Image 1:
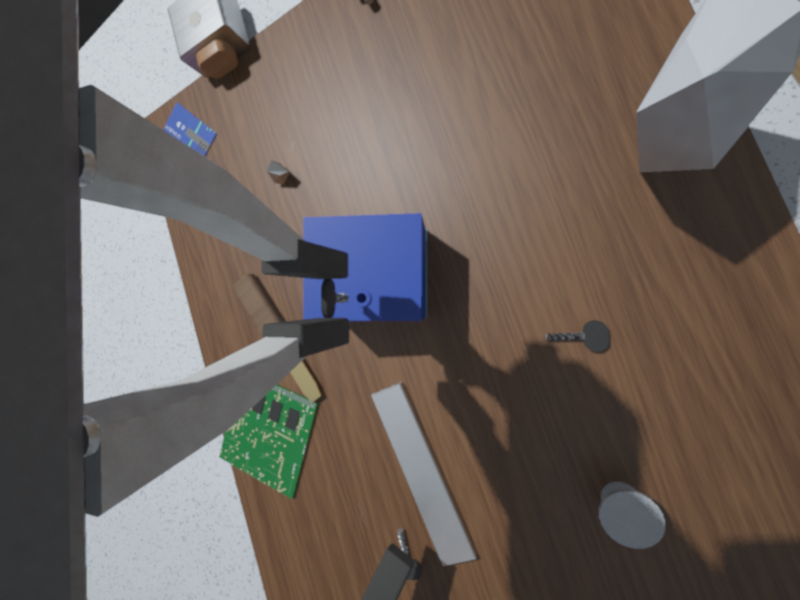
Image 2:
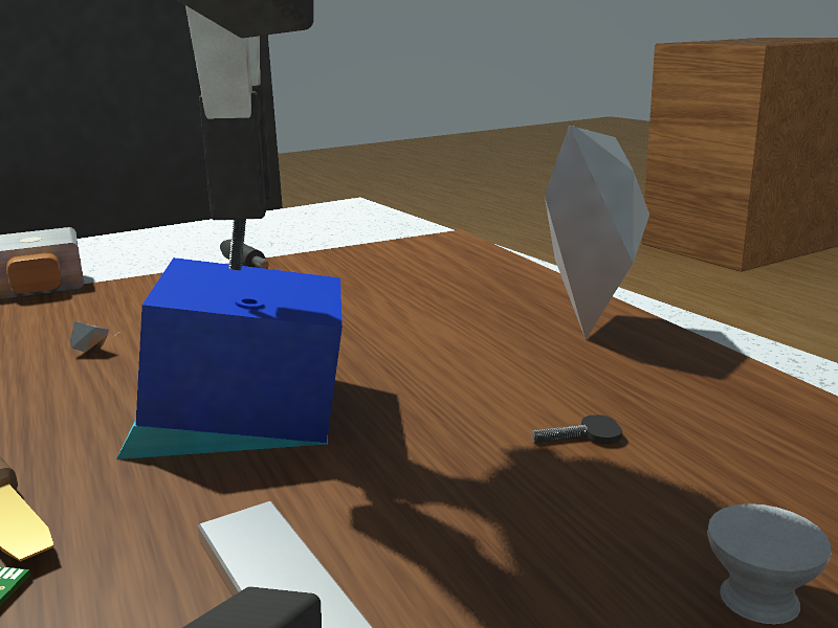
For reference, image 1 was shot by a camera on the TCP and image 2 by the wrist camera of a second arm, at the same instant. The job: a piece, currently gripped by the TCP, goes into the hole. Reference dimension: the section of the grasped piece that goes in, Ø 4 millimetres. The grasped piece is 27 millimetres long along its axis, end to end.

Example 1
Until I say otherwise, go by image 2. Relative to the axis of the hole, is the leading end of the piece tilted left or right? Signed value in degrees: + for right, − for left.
0
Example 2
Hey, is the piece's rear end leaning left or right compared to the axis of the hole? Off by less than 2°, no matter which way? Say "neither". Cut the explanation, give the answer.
neither
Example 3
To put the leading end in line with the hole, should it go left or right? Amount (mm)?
right, 5.1 mm
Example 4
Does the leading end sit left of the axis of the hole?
yes
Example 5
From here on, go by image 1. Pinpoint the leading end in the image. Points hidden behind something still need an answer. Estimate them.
(345, 298)
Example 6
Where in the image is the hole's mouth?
(361, 298)
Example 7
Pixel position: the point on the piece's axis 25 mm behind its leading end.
(326, 298)
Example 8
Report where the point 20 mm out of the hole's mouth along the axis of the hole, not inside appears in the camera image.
(349, 298)
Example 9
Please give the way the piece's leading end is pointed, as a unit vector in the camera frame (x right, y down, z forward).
[0.15, -0.01, 0.99]
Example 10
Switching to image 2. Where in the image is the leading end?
(235, 268)
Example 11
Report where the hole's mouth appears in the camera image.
(249, 301)
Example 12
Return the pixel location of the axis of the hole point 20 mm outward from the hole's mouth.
(255, 237)
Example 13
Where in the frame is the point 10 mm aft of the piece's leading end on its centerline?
(238, 236)
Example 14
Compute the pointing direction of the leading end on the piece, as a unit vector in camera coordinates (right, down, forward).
[-0.16, 0.94, 0.32]
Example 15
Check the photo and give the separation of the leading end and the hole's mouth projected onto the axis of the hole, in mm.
9.7 mm
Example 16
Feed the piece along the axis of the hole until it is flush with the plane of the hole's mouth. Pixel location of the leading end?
(232, 299)
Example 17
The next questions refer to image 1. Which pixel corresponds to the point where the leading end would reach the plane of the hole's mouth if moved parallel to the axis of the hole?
(350, 298)
